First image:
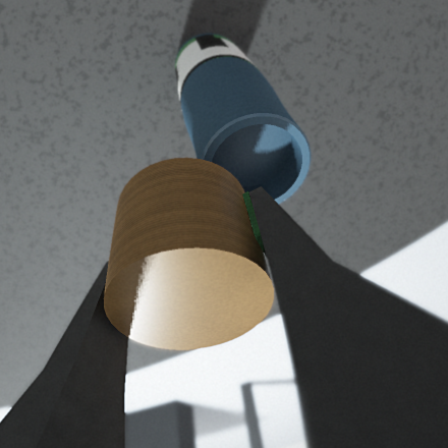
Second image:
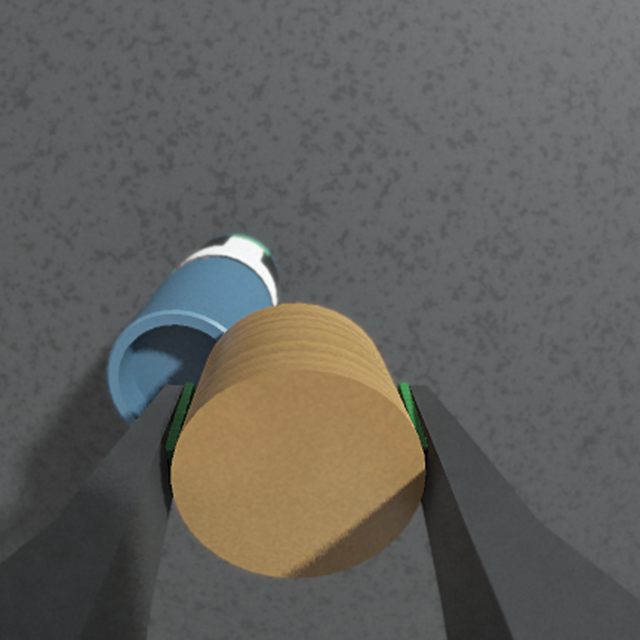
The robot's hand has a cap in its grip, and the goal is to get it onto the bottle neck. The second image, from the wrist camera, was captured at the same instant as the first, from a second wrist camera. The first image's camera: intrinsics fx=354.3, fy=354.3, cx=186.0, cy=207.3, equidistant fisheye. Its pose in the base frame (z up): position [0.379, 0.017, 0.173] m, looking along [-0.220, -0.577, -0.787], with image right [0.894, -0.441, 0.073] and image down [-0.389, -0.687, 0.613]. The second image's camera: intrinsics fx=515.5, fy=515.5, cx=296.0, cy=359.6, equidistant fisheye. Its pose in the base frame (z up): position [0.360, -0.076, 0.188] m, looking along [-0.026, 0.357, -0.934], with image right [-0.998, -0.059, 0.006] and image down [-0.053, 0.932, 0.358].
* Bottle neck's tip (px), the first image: (257, 167)
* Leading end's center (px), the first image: (182, 214)
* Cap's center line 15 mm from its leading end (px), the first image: (185, 255)
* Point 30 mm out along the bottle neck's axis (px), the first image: (293, 250)
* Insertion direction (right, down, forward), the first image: [-0.07, -0.61, 0.79]
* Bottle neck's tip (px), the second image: (178, 385)
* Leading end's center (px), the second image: (294, 392)
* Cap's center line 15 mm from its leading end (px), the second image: (296, 433)
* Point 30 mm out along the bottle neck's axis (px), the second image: (136, 470)
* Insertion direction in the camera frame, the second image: [-0.01, -0.36, 0.93]
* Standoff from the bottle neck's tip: 3.5 mm
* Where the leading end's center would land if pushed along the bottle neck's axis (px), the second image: (294, 384)
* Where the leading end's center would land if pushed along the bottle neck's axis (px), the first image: (181, 205)

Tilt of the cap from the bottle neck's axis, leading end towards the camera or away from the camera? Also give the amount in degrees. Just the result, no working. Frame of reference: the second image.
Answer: 0°

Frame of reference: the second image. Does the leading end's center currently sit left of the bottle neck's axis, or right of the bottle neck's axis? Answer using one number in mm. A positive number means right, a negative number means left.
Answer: 21.5

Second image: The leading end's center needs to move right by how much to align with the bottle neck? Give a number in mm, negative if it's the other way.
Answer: -21.5

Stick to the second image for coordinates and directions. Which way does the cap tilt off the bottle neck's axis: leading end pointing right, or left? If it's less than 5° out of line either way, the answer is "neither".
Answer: neither

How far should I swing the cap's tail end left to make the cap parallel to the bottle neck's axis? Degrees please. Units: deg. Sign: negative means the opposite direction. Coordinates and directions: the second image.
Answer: 1

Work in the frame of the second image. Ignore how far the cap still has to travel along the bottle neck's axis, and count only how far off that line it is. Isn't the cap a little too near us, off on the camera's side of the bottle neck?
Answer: Yes
